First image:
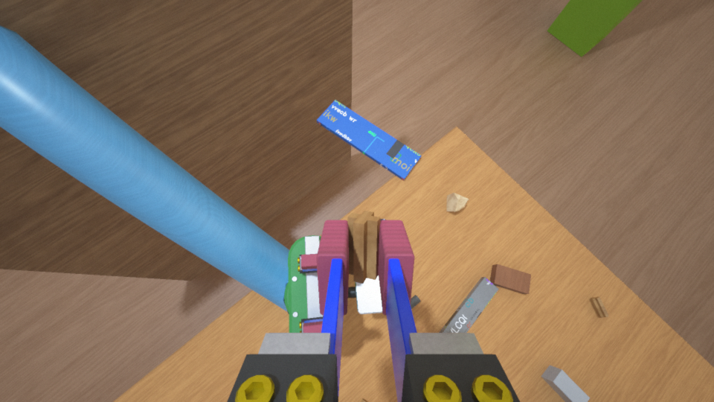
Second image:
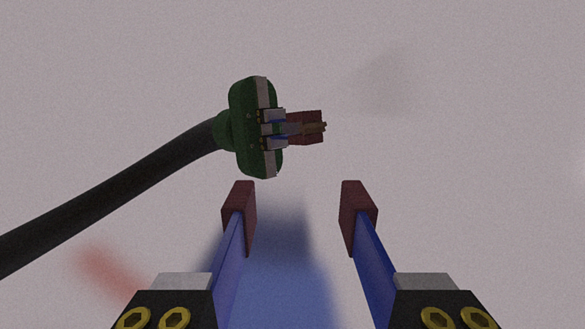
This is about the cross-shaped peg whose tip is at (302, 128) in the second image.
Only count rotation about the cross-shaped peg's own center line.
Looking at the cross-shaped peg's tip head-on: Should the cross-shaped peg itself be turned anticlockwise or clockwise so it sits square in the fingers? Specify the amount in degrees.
21.1° clockwise

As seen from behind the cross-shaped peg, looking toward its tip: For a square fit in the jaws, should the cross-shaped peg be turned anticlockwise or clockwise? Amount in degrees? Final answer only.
21.1° anticlockwise

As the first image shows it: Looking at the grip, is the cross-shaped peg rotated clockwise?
Yes

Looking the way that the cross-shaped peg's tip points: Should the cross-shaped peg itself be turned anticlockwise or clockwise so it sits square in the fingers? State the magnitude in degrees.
21.1° anticlockwise
